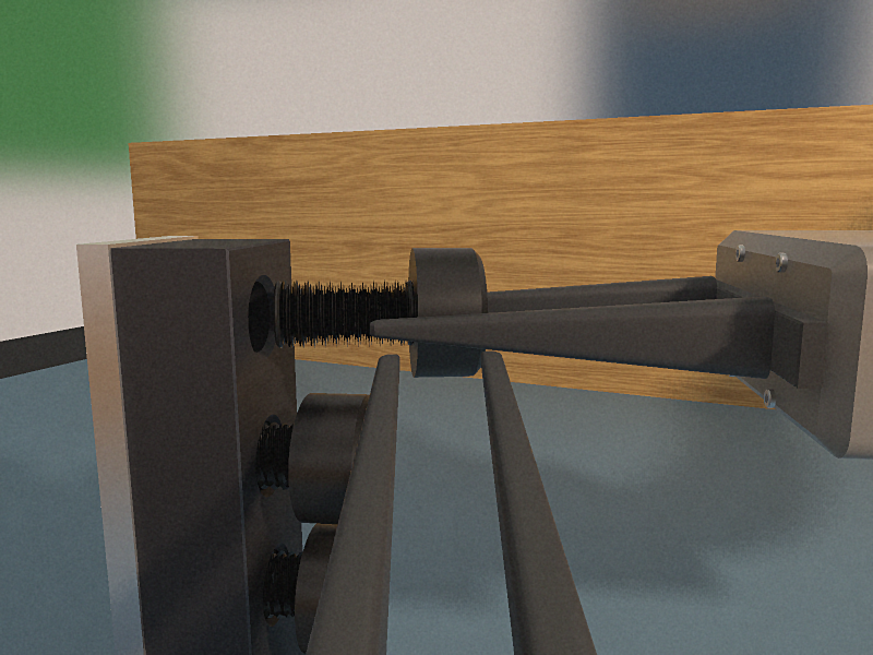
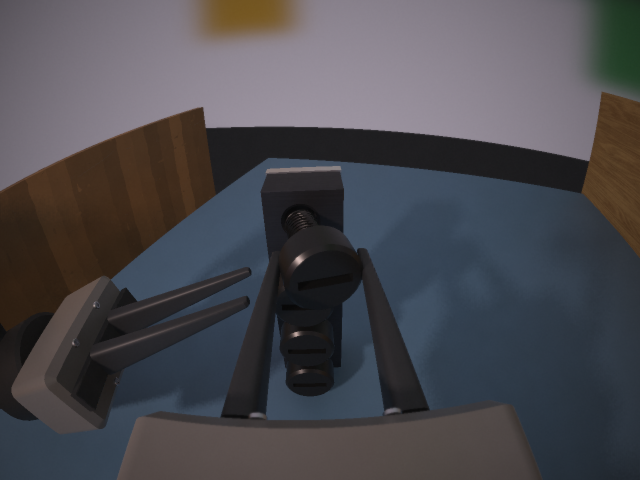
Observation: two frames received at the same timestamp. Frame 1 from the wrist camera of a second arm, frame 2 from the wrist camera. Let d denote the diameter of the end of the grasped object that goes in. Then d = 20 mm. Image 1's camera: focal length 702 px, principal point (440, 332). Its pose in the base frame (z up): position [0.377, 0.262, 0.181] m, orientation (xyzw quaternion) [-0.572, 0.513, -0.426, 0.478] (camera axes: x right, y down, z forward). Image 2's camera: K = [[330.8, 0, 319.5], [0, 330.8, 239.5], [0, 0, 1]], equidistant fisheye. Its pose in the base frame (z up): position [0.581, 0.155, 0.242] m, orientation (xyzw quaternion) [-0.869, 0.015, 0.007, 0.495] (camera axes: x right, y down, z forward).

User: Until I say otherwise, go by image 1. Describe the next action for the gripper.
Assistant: Tilt the grasped object's tail end 13° to the near side, pivoting on its tip. Move the grasped object 0.0009 m toward the bottom of the picture. Then slide it straight in.
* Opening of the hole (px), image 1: (264, 317)
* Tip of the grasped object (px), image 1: (276, 314)
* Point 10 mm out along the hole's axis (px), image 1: (297, 317)
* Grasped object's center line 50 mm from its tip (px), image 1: (449, 312)
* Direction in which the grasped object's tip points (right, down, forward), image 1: [-0.99, 0.01, -0.12]
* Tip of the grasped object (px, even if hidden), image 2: (300, 223)
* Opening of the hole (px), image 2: (300, 221)
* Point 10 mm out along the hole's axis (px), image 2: (300, 229)
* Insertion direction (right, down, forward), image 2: [-0.02, -0.51, 0.86]
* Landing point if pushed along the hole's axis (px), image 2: (300, 220)
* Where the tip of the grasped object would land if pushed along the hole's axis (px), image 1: (264, 314)

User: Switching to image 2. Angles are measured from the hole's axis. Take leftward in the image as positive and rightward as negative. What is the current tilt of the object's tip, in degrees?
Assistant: 13°
